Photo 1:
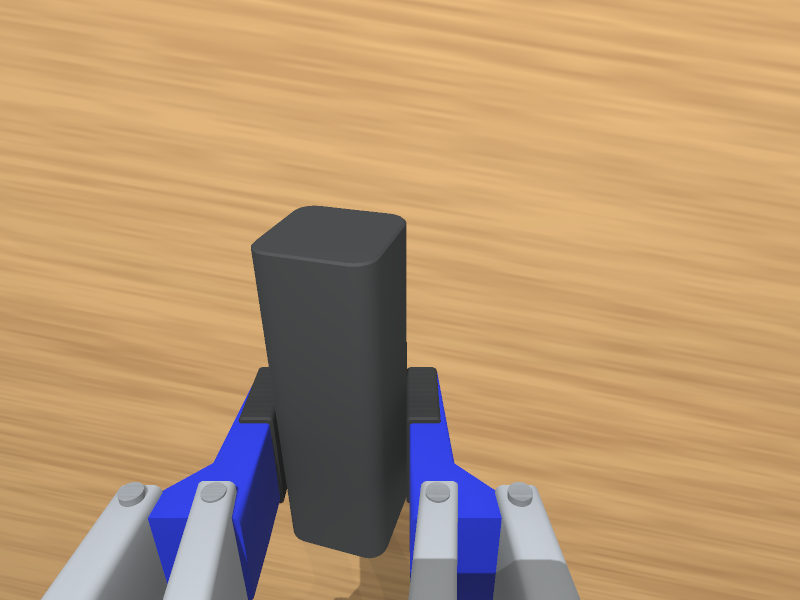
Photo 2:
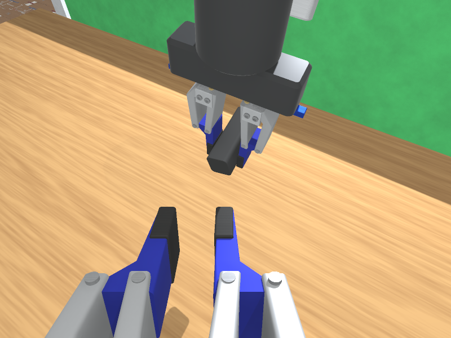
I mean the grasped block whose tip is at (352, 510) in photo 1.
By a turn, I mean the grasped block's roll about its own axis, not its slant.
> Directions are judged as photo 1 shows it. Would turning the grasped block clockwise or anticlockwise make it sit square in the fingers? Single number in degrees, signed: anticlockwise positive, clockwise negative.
17

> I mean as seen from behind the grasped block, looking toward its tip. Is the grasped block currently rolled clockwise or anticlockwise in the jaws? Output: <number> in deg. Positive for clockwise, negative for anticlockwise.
17

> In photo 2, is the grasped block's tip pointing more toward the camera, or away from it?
toward

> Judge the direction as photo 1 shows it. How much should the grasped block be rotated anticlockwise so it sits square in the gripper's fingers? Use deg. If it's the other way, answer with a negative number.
17

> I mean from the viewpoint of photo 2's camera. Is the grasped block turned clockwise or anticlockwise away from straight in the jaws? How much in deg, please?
anticlockwise, 17°

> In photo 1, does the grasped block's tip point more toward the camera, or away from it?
away
